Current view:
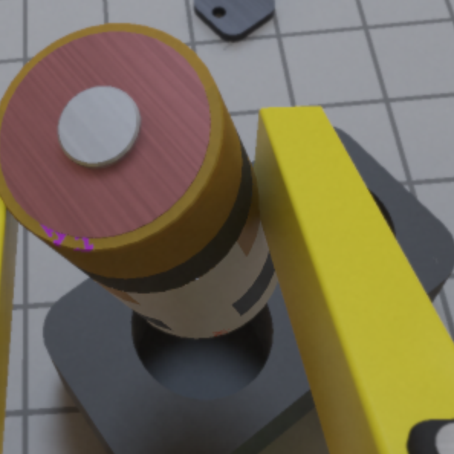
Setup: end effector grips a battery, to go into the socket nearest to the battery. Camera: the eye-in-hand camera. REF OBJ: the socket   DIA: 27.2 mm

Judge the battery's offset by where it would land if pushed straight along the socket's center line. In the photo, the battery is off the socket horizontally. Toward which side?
The left side

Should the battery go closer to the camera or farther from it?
Farther

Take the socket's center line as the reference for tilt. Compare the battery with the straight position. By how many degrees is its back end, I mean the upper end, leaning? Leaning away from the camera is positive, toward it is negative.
-8°

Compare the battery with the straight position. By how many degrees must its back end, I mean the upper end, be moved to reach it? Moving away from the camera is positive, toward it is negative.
+8°

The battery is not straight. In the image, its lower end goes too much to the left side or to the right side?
right

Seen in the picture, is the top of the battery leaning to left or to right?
left
